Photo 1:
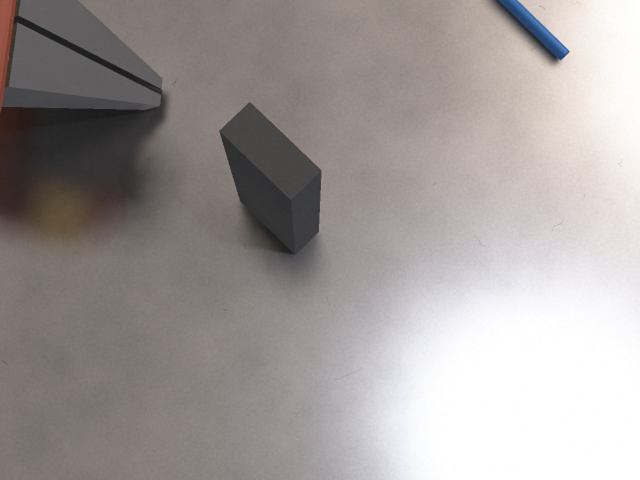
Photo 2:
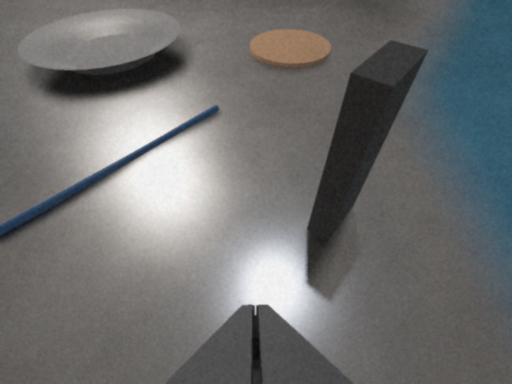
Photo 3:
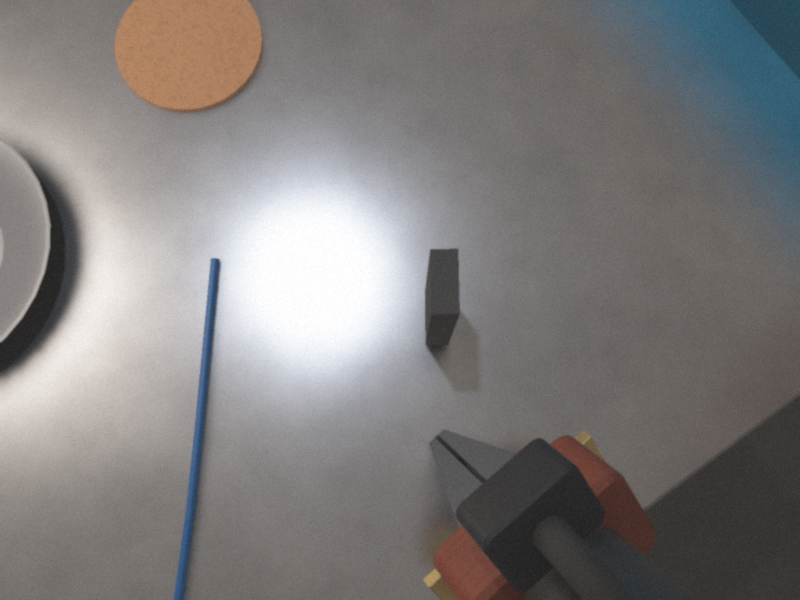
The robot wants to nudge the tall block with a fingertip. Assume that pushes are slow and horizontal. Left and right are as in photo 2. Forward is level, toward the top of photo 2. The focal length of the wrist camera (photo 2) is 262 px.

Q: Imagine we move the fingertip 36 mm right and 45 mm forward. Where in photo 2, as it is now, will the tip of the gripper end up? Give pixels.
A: [320, 227]

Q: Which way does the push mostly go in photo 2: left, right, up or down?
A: up

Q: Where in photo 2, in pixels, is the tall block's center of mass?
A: [352, 162]

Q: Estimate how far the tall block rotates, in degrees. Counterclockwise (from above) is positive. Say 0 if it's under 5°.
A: 0
